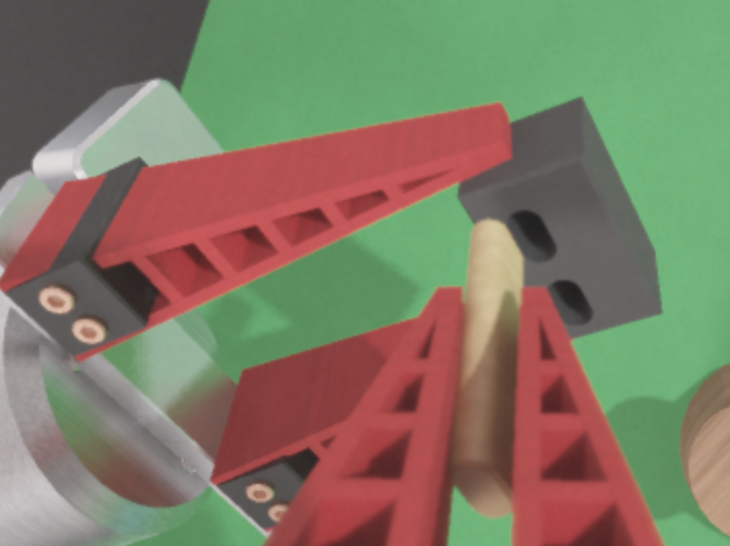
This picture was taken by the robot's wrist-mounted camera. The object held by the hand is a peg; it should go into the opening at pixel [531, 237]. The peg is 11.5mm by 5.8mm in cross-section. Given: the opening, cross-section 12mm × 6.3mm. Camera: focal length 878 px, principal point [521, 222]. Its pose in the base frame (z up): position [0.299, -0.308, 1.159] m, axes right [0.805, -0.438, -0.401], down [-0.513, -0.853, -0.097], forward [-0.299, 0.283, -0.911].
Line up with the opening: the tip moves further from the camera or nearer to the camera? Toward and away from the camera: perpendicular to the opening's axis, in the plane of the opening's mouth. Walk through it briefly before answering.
Tip at [497, 244], opening at [531, 237]
Gap along the axis ≈ 8.9 mm
Pushed straight in, it lands at [500, 210]
Its miss has a component of 24.0 px nearer to the camera
Scale that way ≈ 4.62 px/mm
Offset = 24.0 / 4.62 = 5.2 mm
Answer: Further
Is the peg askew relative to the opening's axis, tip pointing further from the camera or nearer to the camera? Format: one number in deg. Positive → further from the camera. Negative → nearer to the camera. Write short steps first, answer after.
If it were straight, the peg would be seen about 40° from end-on
It's seen about 39° from end-on
Its rear end leans 40 - 39 = 1° nearer to the camera, so its tip points further from the camera
Answer: 1
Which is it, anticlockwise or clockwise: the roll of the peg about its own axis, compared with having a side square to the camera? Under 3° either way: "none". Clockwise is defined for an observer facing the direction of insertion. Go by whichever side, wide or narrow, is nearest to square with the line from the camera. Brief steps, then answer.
Across its tip, its midline runs from [484, 249] to [510, 240]
Square to the camera, that would run from [483, 244] to [511, 245]
So it's rolled about 27° anticlockwise
Answer: Anticlockwise
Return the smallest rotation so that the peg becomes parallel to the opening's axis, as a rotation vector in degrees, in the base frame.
[0, -1, -1]
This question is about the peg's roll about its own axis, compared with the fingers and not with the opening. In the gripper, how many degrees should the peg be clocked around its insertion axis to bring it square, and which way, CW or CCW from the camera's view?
23° CW
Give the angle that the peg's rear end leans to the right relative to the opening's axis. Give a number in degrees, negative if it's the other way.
1
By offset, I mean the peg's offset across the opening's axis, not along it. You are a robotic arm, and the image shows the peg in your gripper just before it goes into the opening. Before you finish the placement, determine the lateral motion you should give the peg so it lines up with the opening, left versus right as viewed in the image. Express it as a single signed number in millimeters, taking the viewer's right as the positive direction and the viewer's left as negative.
+5.5 mm
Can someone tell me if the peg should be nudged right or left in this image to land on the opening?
It should be nudged right.
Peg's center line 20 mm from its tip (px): [492, 334]
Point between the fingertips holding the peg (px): [492, 328]
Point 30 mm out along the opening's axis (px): [525, 369]
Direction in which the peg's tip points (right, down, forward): [0.02, -0.61, 0.79]
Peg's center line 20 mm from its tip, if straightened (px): [488, 335]
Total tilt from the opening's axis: 2°
